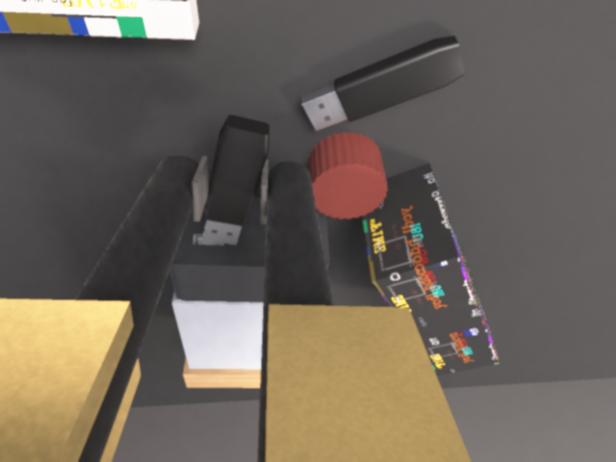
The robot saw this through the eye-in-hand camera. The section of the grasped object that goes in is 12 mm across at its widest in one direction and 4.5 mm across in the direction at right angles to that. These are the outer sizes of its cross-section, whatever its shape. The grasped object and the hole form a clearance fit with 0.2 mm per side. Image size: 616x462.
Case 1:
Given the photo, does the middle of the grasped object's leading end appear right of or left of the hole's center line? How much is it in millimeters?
3.5 mm right

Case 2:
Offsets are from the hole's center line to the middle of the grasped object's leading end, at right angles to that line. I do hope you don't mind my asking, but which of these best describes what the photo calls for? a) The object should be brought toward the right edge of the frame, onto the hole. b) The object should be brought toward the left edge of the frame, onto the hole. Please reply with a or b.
b

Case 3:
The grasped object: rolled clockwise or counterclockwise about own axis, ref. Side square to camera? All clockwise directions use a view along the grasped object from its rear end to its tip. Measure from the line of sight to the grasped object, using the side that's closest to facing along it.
counterclockwise

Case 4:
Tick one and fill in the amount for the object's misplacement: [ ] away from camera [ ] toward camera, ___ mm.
Toward camera, 3.8 mm

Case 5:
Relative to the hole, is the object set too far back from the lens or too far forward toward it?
Too far forward toward the lens, 3.8 mm.

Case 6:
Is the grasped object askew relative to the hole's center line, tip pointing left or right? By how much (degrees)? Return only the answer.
12 deg left

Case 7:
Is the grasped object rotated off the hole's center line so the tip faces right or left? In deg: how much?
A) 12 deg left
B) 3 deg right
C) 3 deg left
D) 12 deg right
A
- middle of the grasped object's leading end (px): [220, 237]
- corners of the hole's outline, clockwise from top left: [194, 233], [228, 235], [226, 245], [192, 244]
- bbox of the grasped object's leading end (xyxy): [202, 230, 237, 245]
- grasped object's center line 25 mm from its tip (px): [232, 189]

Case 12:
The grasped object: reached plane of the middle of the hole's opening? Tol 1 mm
no
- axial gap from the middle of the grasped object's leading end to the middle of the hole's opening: 5.0 mm
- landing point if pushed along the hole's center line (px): [220, 246]
